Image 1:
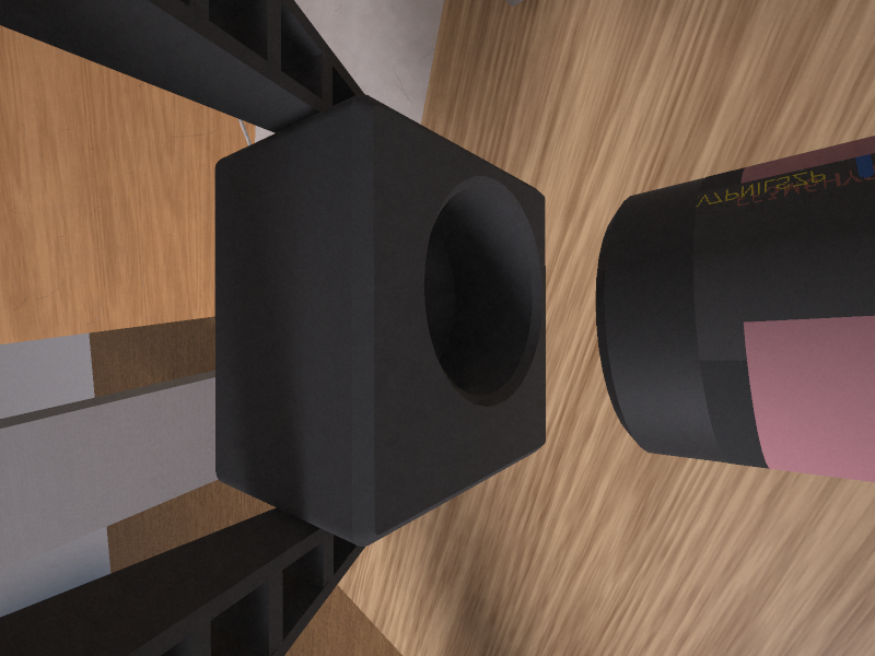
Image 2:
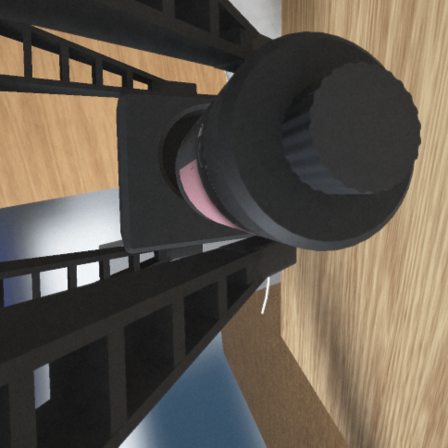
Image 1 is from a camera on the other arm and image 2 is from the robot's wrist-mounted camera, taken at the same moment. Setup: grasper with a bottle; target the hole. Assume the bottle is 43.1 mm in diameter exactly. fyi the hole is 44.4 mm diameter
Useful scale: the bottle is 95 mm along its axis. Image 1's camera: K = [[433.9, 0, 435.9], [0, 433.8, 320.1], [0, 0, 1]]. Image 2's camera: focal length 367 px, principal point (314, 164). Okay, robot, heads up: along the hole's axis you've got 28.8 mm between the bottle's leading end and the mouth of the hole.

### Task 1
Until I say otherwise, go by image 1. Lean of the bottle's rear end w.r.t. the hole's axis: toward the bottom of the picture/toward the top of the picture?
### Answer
up

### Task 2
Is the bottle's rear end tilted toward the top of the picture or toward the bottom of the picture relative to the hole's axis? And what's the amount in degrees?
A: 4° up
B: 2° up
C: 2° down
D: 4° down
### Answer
A

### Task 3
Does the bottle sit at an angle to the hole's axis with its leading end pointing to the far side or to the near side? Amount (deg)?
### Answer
far side, 4°

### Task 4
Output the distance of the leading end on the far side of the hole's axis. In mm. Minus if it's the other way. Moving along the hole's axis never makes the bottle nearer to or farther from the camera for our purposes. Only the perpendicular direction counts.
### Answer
-0.6

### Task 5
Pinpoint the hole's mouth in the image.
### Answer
(495, 292)

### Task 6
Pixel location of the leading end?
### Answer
(640, 323)

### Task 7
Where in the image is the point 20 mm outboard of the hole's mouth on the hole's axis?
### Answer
(589, 288)

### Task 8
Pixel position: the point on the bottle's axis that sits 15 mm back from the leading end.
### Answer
(745, 317)

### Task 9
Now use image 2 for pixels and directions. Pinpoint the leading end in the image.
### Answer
(232, 168)

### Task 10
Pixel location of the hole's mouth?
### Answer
(214, 155)

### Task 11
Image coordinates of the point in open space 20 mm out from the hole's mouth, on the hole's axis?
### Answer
(226, 153)

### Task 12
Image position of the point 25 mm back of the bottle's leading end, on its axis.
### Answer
(250, 163)

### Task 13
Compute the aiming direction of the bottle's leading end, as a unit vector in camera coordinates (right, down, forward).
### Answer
[-0.43, 0.08, 0.90]

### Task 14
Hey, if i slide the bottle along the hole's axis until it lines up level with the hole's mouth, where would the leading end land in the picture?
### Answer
(214, 169)

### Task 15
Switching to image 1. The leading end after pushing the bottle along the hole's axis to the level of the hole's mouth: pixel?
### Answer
(494, 322)
